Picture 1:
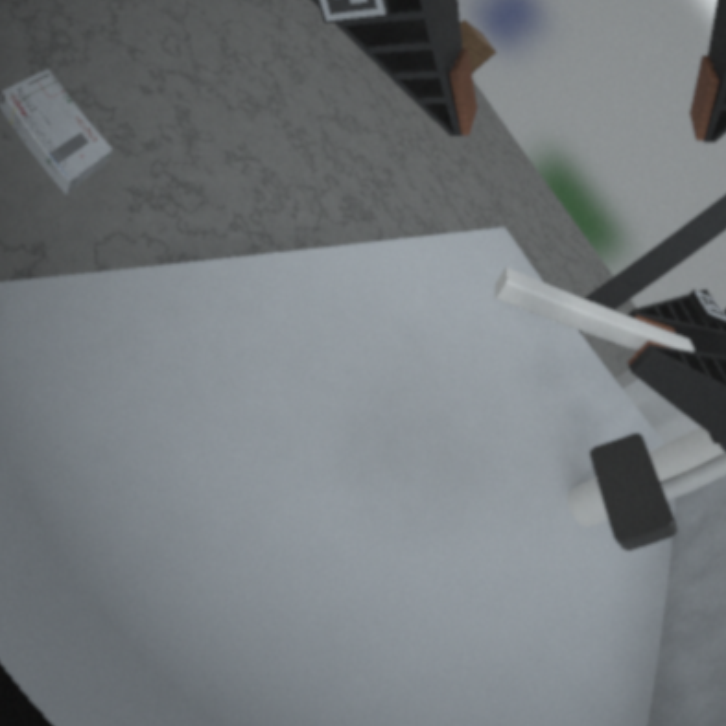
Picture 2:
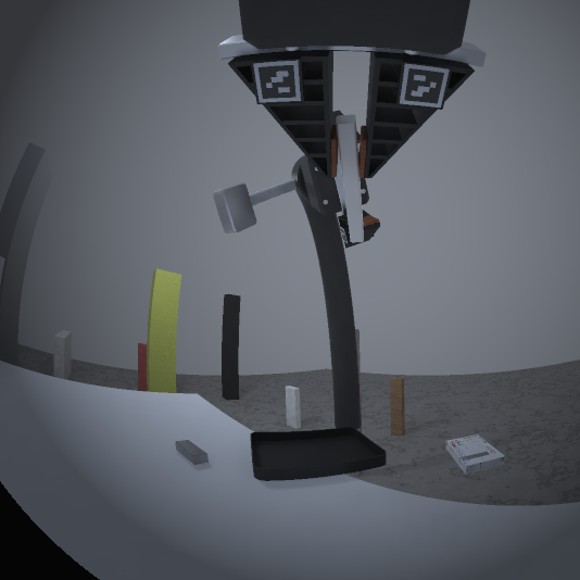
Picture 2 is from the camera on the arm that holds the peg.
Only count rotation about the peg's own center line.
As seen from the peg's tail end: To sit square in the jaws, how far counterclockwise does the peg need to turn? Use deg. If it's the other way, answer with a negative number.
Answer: 0
